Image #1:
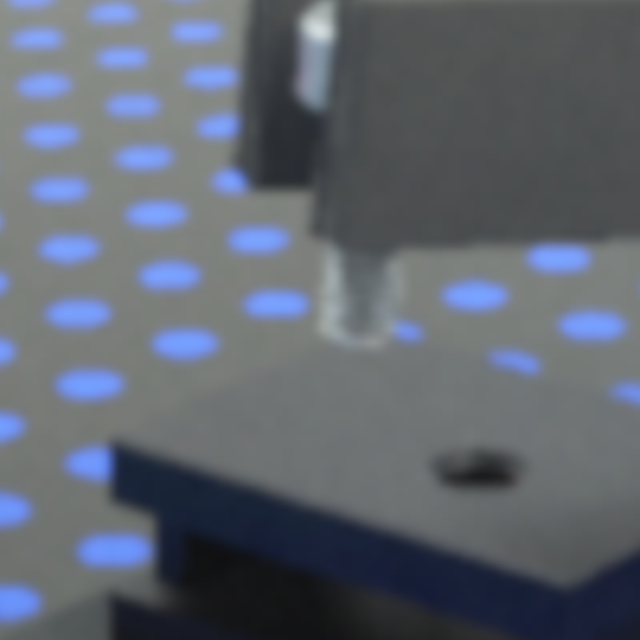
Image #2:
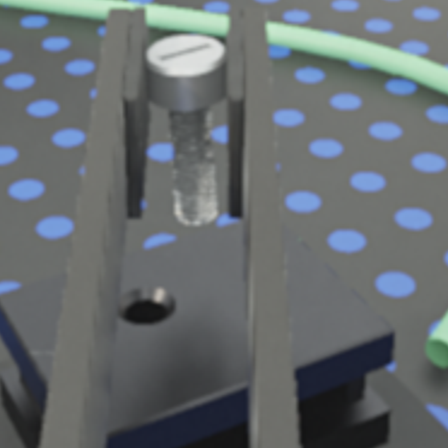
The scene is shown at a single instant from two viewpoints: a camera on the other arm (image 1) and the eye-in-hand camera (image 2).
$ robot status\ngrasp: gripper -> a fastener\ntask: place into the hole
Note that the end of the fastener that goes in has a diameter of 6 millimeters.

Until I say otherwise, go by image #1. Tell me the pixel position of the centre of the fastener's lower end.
[359, 332]

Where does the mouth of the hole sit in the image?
[479, 469]

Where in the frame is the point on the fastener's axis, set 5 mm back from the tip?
[362, 273]

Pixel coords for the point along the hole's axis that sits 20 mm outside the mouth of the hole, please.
[492, 227]

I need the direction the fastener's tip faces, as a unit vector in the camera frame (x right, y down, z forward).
[0.04, 0.83, 0.55]

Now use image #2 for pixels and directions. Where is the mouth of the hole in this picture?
[145, 306]

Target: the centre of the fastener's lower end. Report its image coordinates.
[197, 214]

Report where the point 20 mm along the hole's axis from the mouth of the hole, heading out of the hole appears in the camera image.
[141, 183]

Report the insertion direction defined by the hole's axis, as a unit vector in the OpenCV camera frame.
[0.01, 0.93, 0.38]

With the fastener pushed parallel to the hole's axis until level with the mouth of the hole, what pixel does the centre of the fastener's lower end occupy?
[197, 273]

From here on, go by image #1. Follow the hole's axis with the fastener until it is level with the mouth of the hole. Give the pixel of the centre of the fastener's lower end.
[355, 452]

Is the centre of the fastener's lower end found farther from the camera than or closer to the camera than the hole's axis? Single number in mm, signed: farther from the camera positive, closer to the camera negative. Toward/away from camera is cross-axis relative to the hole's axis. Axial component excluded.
3.4

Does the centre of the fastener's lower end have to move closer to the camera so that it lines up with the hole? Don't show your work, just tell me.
Yes

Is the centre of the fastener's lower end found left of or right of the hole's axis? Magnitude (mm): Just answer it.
Left, 9.9 mm

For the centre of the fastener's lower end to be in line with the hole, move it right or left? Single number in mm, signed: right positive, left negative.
9.9

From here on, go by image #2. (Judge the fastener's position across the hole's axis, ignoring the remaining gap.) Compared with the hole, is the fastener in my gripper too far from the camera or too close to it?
It's too far from the camera.

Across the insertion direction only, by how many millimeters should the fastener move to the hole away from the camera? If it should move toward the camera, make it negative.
-7.2 mm
